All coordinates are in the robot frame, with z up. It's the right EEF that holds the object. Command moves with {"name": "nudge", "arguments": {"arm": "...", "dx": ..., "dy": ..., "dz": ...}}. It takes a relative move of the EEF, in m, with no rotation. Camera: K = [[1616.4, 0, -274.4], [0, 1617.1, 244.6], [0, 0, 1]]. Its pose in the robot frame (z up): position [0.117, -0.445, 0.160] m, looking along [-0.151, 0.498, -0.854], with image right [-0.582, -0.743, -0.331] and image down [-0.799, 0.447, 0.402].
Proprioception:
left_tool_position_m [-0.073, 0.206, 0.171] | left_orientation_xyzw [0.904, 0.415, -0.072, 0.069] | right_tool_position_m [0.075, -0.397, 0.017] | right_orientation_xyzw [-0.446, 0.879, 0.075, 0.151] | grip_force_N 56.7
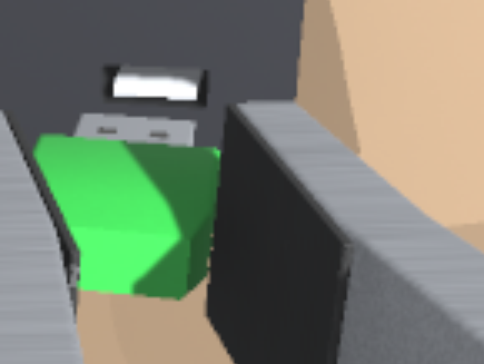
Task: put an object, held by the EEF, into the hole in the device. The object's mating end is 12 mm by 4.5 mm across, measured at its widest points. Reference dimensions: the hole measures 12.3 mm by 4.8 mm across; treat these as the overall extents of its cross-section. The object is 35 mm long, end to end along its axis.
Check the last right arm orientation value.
[-0.446, 0.879, 0.075, 0.151]
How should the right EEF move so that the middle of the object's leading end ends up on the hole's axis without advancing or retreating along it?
{"name": "nudge", "arguments": {"arm": "right", "dx": -0.001, "dy": 0.000, "dz": 0.000}}
